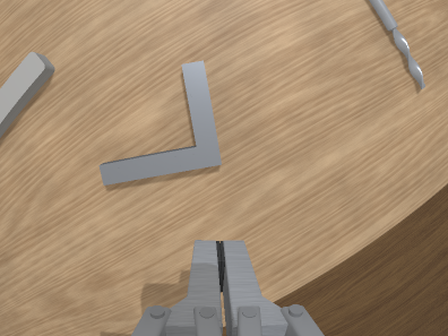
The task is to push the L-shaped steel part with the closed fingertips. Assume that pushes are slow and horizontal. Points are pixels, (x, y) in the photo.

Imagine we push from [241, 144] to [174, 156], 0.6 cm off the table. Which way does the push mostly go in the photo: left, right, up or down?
left

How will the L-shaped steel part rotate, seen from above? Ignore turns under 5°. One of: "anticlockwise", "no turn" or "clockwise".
clockwise
